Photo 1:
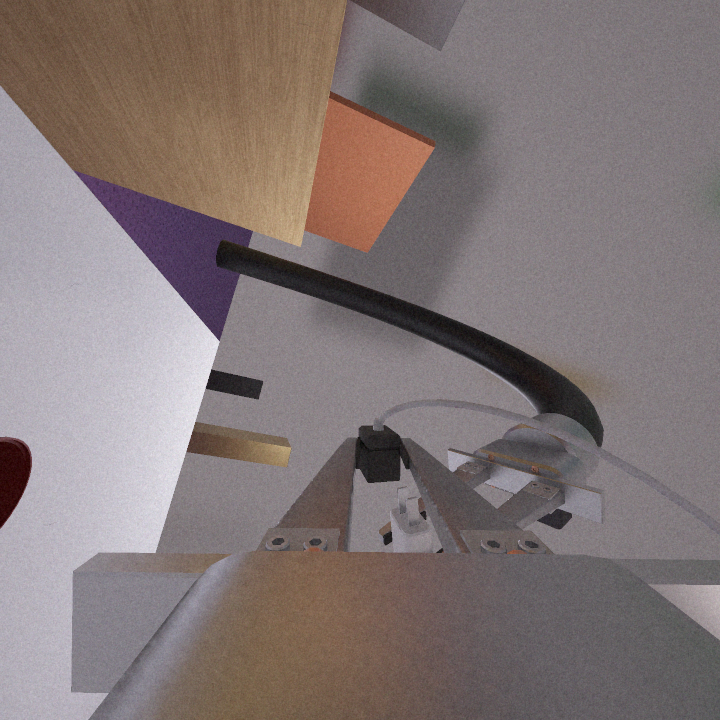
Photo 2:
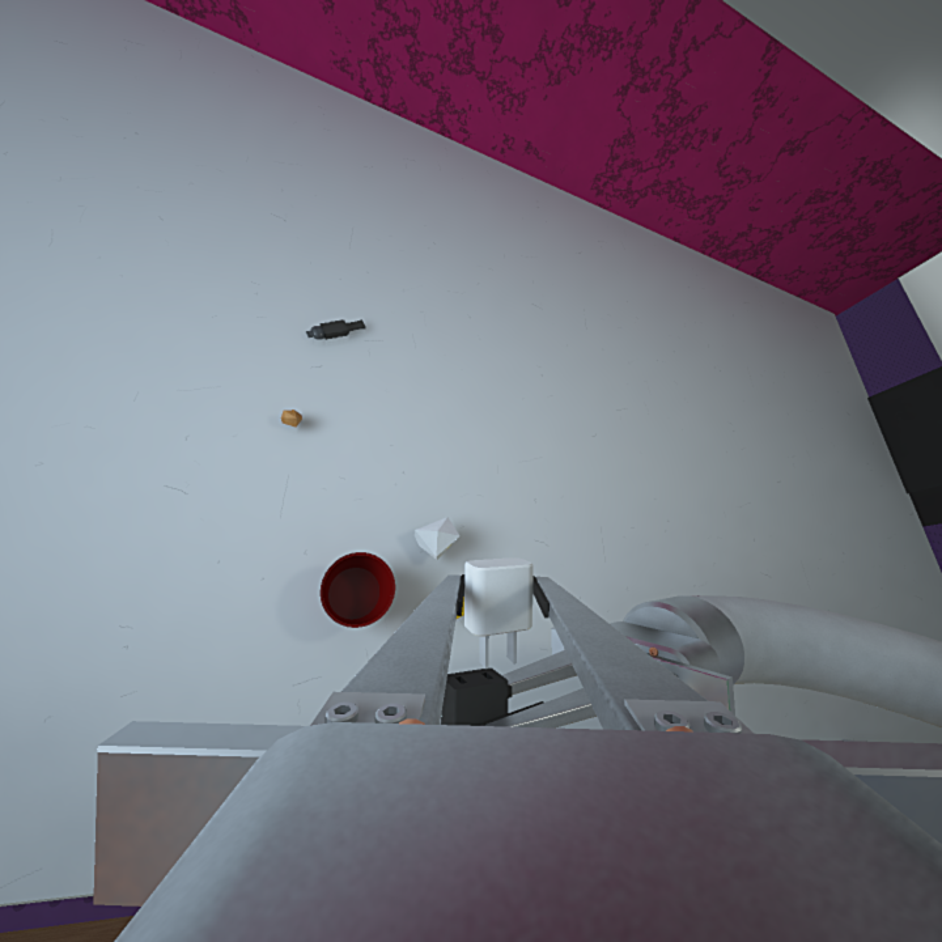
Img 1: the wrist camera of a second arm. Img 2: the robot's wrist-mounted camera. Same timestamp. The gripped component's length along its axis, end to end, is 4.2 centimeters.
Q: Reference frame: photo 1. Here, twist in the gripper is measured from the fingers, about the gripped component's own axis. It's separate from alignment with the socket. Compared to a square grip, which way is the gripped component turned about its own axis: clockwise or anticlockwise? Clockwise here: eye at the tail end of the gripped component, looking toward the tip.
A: Anticlockwise
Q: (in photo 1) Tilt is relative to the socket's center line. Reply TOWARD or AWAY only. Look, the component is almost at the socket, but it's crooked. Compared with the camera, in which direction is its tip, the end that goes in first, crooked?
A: TOWARD
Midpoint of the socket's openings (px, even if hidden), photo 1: (378,472)
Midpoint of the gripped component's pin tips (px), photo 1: (406,492)
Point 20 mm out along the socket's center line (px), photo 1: (377,509)
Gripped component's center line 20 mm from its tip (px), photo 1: (409,527)
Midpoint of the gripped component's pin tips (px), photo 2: (497,663)
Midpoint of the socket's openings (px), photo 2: (474,677)
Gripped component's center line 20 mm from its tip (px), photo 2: (498,614)
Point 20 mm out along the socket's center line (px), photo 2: (474,630)
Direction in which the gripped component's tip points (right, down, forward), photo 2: [-0.01, 1.00, -0.02]
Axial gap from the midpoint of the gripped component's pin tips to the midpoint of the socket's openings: 10.4 mm
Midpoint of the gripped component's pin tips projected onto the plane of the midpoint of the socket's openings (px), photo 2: (497,690)
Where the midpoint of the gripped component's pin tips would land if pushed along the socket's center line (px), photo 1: (406,473)
